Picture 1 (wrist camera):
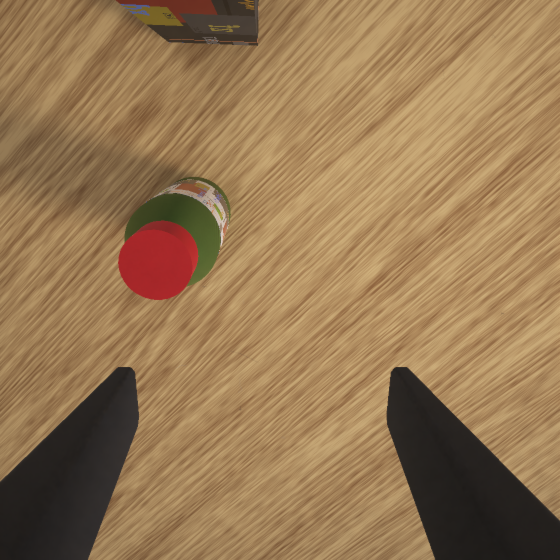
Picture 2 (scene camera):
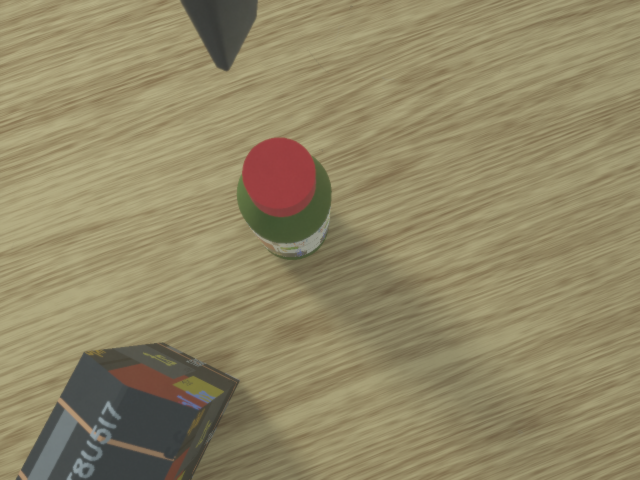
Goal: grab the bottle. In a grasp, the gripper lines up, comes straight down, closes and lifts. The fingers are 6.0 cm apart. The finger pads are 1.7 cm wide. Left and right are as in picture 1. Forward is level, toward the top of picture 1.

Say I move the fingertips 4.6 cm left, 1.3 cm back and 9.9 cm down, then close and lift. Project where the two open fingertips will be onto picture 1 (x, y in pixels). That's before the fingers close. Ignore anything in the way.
[92, 297] and [229, 298]

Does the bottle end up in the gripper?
No

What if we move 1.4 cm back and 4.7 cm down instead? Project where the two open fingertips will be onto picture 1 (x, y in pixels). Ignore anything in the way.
[176, 353] and [351, 353]

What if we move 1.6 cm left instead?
[68, 395] and [321, 395]
